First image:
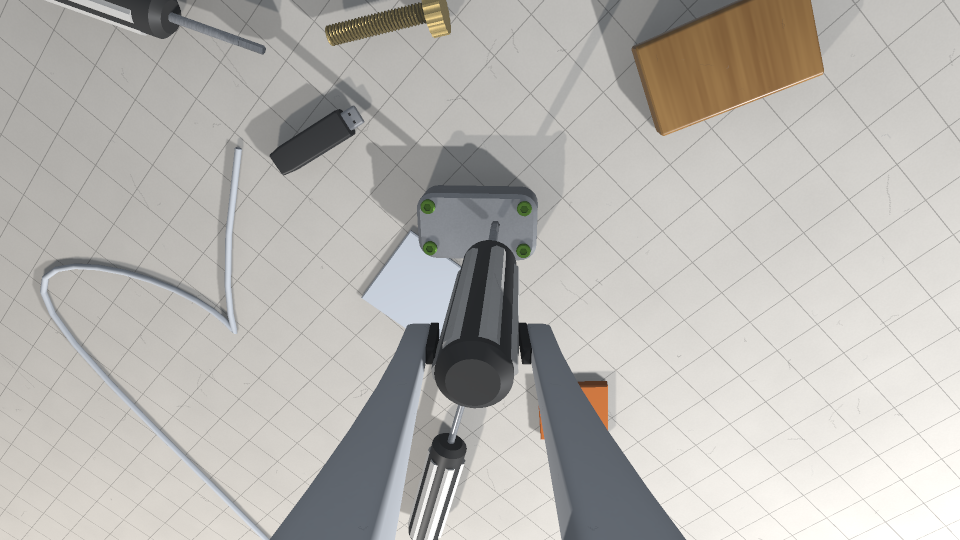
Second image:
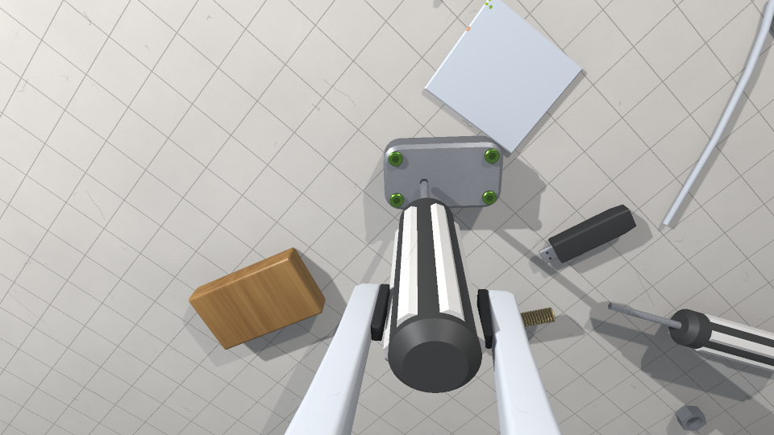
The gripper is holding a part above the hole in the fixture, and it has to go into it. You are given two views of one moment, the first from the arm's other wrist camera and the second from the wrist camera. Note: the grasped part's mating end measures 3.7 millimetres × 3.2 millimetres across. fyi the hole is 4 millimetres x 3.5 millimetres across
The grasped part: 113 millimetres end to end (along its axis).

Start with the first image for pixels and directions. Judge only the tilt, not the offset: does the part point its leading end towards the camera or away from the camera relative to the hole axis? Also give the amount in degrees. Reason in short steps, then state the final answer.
Leading end at (494, 226)
50 mm back along its center line: (488, 274)
If it were straight, that would be at (482, 274)
The difference has a component of 1.4 px towards the camera
At about 2.69 px/mm, that's 1.4 / 2.69 = 0.5 mm
Its back end leans asin(0.5 / 50) = 1° that way, so its leading end points away from the camera
Answer: away, 1°
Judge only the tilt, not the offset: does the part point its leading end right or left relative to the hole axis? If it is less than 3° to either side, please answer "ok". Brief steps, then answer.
Leading end at (494, 226)
50 mm back along its center line: (488, 274)
If it were straight, that would be at (482, 274)
The difference has a component of 5.9 px right
At about 2.95 px/mm, that's 5.9 / 2.95 = 2.0 mm
Its back end leans asin(2.0 / 50) = 2° that way, so its leading end points left
Answer: ok
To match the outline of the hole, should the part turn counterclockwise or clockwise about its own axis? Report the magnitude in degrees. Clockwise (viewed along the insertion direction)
Hard to tell from this view: somewhere between 10° clockwise and 19° counterclockwise. A closer look or another angle would help.
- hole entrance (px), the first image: (495, 224)
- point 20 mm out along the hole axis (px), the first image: (491, 240)
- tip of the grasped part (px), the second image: (424, 184)
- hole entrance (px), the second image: (424, 182)
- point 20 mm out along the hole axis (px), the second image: (427, 198)
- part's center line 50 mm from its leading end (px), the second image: (427, 232)
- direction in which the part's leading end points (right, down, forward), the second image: [0.06, -0.39, 0.92]
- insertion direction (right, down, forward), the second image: [0.02, -0.39, 0.92]
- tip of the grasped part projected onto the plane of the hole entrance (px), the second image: (423, 182)
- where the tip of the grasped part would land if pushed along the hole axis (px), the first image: (495, 224)
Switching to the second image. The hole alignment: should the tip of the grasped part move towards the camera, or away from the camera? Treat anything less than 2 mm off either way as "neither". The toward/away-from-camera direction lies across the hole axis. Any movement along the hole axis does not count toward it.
neither
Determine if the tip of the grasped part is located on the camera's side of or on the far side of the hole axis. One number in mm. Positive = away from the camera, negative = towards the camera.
0.0
